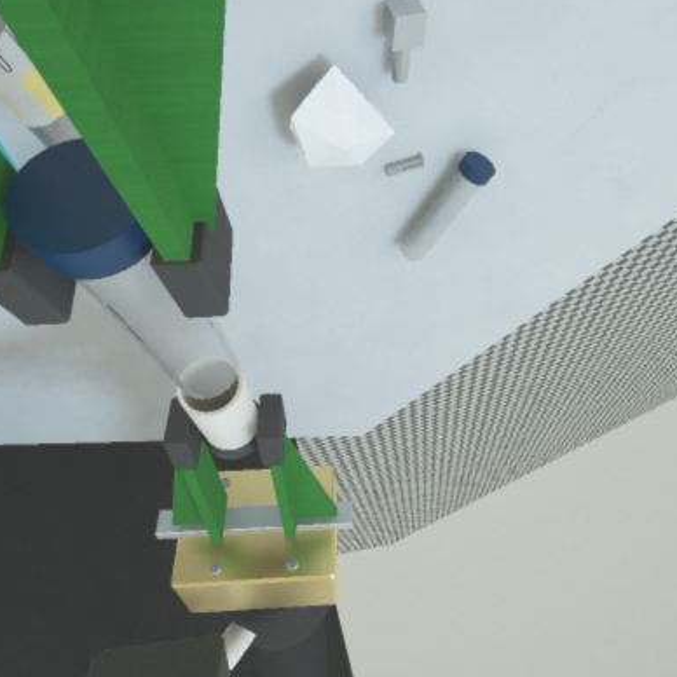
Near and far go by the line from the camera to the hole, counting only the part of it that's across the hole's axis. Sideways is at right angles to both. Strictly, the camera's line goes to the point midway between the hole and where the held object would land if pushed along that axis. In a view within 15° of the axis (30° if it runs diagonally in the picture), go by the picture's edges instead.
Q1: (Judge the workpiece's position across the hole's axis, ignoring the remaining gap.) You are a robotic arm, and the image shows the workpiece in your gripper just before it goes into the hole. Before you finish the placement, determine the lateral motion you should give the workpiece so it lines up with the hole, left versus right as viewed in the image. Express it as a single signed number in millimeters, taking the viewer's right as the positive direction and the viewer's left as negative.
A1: -2 mm

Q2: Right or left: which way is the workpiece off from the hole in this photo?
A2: It's off to the right.

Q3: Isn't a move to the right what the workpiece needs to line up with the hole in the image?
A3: No

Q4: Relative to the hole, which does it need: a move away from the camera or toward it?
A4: away

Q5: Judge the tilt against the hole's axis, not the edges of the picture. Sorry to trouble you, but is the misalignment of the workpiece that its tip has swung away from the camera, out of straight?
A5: Yes

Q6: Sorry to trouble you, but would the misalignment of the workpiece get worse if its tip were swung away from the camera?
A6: Yes

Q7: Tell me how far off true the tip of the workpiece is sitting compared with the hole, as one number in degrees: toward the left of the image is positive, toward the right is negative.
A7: -3°
